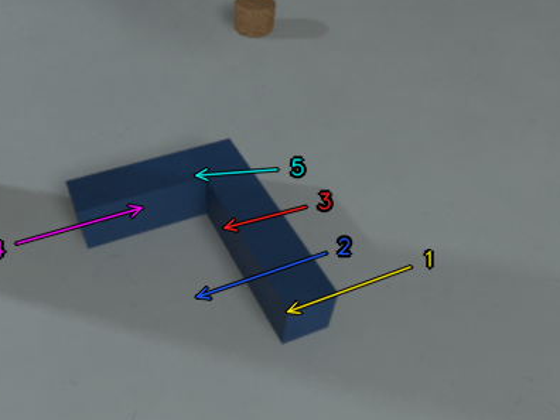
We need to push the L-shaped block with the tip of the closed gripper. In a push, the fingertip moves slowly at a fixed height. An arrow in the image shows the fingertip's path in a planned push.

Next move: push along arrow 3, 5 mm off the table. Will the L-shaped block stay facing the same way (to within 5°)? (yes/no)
yes
